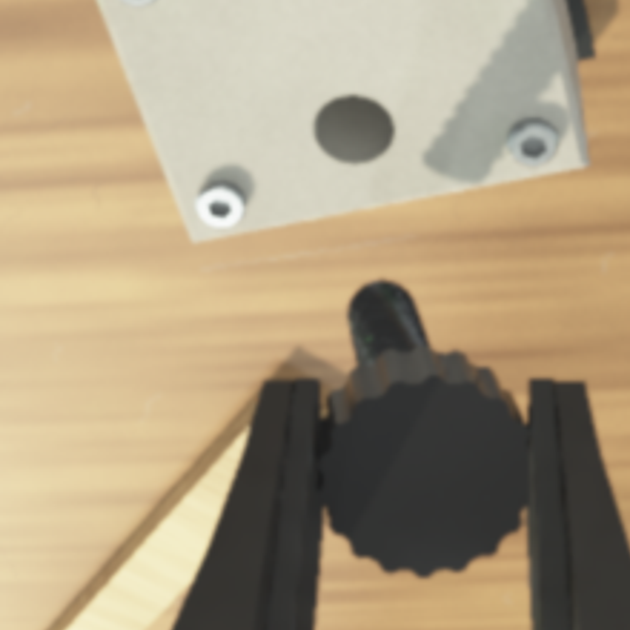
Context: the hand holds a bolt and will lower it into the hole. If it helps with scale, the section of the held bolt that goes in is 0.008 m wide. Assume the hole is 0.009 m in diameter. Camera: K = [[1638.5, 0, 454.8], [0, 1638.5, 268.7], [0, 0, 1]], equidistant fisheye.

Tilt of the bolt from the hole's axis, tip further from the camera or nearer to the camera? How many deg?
Further, 20.3°
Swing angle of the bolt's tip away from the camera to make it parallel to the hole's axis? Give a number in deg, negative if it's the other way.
-20.3
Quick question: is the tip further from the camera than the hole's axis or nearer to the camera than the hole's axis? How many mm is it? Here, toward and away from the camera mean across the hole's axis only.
Further, 17.8 mm
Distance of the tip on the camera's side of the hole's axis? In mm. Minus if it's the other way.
-17.8
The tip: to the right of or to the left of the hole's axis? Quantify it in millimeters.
Right, 4.5 mm
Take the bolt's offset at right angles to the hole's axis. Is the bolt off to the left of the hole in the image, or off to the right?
It's off to the right.
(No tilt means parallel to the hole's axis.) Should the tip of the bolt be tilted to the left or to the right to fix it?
The tip should be tilted to the right.
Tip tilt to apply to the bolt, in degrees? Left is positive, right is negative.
-5.9°
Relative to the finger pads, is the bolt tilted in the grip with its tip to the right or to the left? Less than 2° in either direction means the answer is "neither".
Left
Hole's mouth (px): (353, 129)
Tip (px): (381, 311)
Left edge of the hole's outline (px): (313, 126)
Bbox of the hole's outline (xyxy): [313, 95, 394, 163]
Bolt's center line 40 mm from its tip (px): (422, 457)
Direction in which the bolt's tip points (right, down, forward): [-0.13, -0.30, 0.95]
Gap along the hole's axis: 9.1 mm
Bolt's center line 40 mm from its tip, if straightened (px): (366, 580)
